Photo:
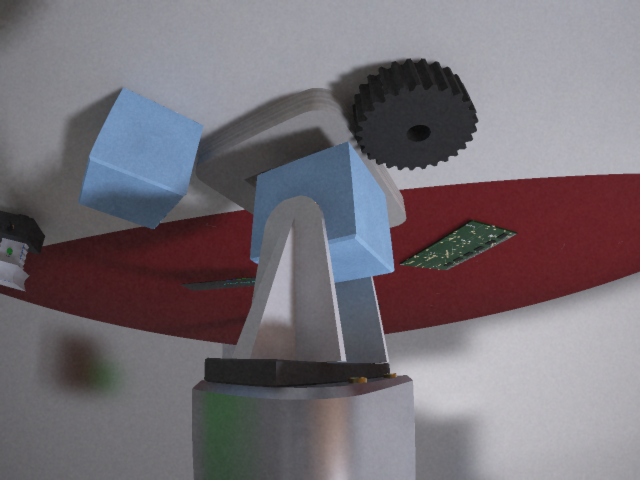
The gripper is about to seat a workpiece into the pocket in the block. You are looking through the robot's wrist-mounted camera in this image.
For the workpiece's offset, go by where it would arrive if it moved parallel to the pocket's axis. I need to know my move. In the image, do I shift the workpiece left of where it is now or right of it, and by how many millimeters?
Left of it, 9.4 mm
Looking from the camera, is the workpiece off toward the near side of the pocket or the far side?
Near side
